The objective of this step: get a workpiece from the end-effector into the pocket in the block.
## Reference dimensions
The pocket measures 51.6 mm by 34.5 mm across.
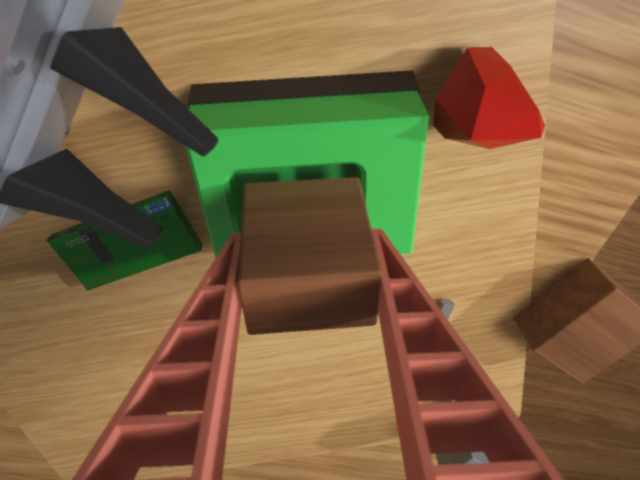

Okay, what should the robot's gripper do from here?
It's lined up and straight, so guide it straight in.
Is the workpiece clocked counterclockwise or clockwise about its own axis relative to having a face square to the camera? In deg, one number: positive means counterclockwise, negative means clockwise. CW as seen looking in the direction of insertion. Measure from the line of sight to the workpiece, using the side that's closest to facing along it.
-2
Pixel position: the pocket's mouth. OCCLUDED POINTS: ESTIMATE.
[297, 205]
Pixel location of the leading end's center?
[303, 207]
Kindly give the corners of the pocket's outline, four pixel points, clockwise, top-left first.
[226, 174], [361, 165], [360, 233], [240, 241]
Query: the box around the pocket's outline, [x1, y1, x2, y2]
[226, 165, 361, 241]
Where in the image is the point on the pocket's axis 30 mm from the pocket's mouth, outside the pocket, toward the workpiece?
[299, 256]
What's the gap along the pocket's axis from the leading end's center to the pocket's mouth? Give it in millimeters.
2 mm
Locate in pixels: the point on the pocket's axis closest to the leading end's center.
[297, 208]
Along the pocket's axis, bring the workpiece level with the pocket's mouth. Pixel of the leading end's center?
[302, 204]
